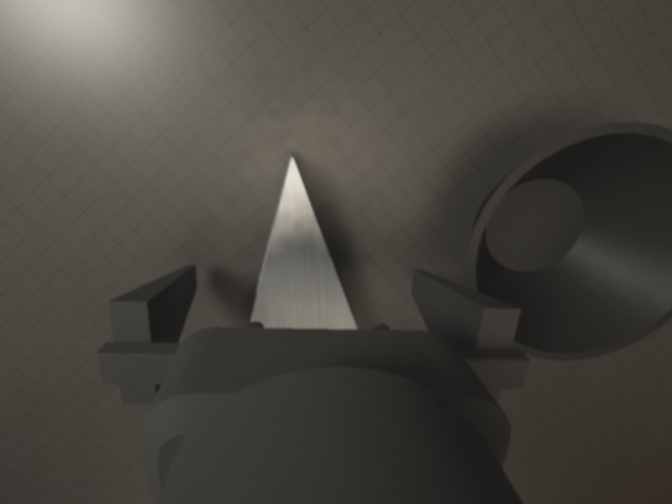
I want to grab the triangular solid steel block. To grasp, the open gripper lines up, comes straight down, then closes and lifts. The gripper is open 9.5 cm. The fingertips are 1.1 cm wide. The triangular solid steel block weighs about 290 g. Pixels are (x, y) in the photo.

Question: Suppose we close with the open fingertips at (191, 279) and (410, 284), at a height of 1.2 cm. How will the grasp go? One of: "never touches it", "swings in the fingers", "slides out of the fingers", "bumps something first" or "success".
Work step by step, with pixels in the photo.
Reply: Way in: clear.
The fingers overlap it by 0.8 cm from their tips.
Width at the pads: 3.9 cm
Once gripped, the pads press on it about 20° from head-on.
Weight: about 290 g
Center of mass: (298, 275), 0.2 cm horizontally from the middle of where it's gripped
The pads can hold that.
Answer: success
